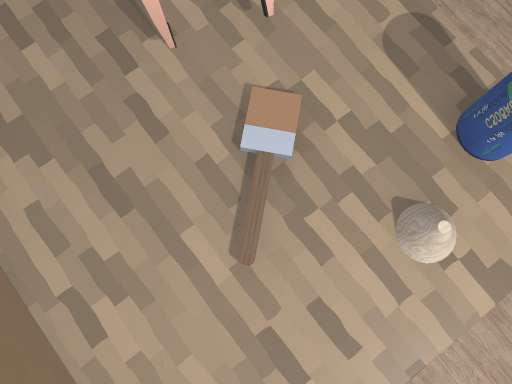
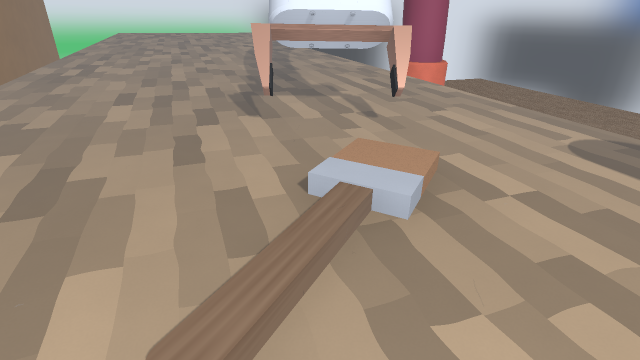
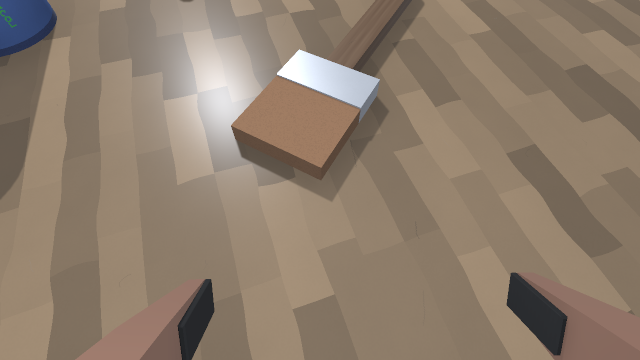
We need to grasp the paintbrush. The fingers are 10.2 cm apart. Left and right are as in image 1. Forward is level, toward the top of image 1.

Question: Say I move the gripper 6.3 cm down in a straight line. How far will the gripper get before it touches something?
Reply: About 2.7 cm
